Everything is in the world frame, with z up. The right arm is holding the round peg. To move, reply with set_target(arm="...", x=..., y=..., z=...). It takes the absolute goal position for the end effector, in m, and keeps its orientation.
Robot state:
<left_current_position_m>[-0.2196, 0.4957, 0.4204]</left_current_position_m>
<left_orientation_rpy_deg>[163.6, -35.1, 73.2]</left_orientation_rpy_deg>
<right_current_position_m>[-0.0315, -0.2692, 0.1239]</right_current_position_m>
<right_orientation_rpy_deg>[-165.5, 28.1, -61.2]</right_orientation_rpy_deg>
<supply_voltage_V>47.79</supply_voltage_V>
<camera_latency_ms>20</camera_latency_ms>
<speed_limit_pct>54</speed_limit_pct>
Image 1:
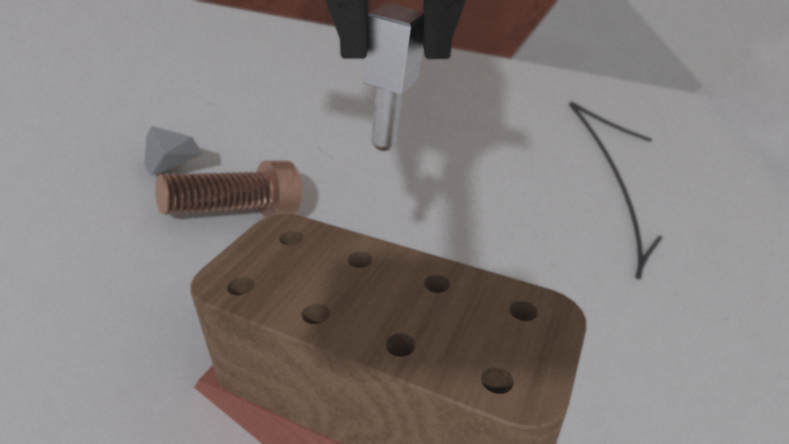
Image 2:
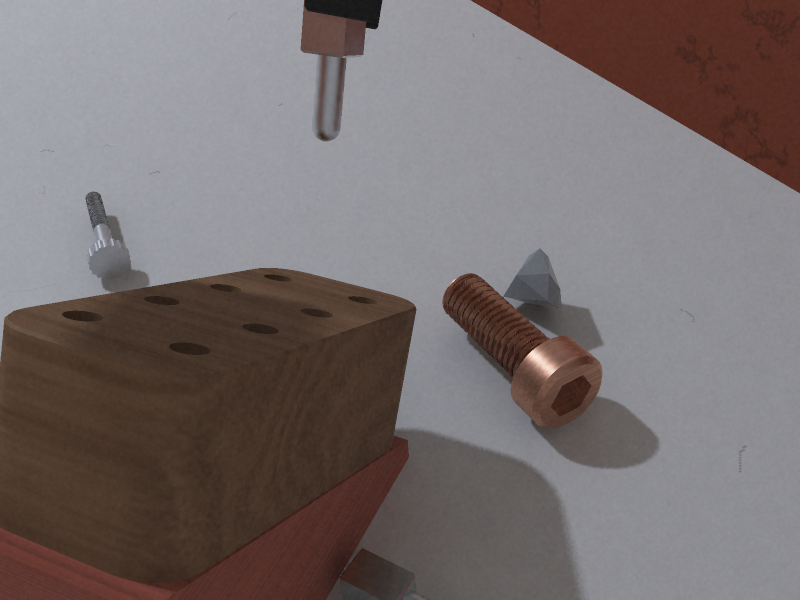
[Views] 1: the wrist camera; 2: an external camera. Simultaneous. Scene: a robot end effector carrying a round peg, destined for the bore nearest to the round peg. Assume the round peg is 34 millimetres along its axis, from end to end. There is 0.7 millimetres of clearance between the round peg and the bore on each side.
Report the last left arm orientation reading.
[163.6, -35.1, 73.2]

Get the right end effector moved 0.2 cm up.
set_target(arm="right", x=-0.0315, y=-0.2692, z=0.1259)
